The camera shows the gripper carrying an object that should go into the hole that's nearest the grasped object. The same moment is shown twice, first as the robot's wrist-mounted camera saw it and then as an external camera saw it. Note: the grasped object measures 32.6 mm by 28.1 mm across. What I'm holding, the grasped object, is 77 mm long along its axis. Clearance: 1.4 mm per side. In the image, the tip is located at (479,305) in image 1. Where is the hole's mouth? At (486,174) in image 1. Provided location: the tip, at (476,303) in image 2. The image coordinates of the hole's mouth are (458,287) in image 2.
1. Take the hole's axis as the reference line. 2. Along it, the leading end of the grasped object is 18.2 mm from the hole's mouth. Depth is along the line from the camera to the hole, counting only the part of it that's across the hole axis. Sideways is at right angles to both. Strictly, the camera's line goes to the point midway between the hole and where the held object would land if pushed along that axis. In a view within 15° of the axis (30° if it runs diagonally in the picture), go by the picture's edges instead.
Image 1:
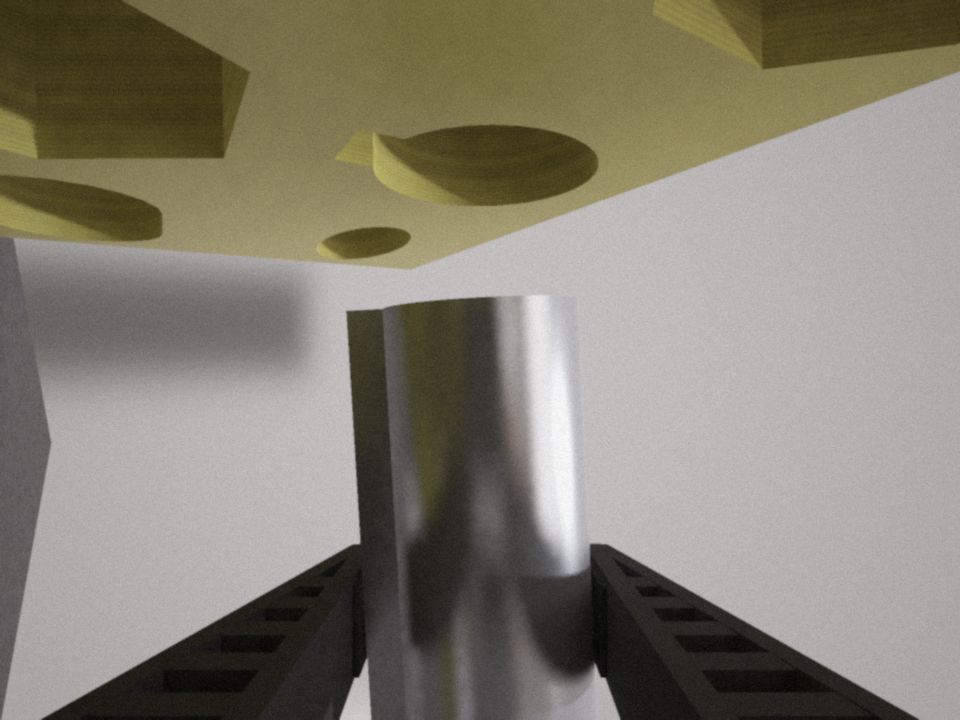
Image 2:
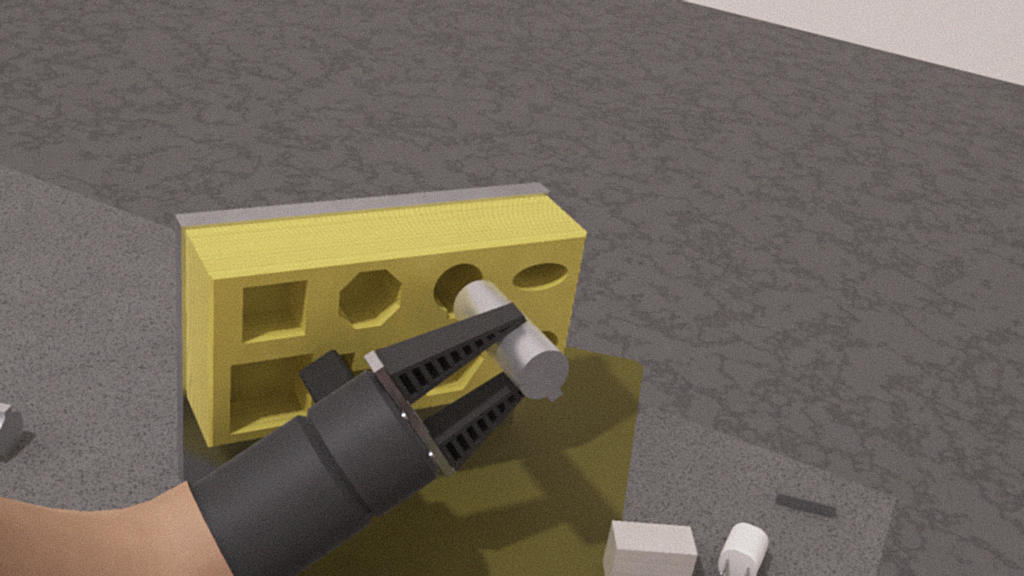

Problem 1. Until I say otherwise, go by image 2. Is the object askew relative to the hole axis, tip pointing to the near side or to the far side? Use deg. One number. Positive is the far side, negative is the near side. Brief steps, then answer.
If it were straight, the object would be seen about 41° from end-on
It's seen about 39° from end-on
Its rear end leans 41 - 39 = 2° to the near side, so its tip points to the far side
=> 2
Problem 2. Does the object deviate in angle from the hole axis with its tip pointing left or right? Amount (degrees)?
2 degrees left
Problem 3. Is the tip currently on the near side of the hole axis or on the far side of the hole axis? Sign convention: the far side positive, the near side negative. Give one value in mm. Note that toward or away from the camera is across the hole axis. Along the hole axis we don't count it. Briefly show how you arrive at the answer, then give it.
Image 2: tip at (476,303), hole at (458,287)
Image 1: tip at (479,305), hole at (486,174)
Let g be the gap along the axis, d the offset away from image 2's camera, and s the offset to the right in image 2
s ≈ 2.1 mm
In image 2 it looks 12.8 mm out along the axis: 0.64 g + 0.77 d = 12.8
In image 1 it looks 17.9 mm out along the axis: 0.94 g + 0.04 d + 0.33 s = 17.9
Solving: g = 18.2 mm, d = 1.5 mm
=> 1.5
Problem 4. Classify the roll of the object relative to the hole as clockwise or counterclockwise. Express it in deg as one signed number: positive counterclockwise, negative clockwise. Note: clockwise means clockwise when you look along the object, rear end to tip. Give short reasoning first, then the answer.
Across its tip, its midline runs from (456,317) to (497,288)
Matched to the hole, that would run from (453,306) to (499,299)
So it's rolled about 32° counterclockwise
=> 32
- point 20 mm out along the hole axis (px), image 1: (488,316)
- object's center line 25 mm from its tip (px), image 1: (488,475)
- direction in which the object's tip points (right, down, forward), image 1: [-0.05, -1.00, -0.03]
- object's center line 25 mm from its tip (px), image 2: (497,324)
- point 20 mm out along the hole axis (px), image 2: (474,305)
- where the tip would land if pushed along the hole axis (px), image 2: (462,286)
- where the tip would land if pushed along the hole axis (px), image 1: (478,179)
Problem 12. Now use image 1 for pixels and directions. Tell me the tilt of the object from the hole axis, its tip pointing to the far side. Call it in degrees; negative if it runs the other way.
-1
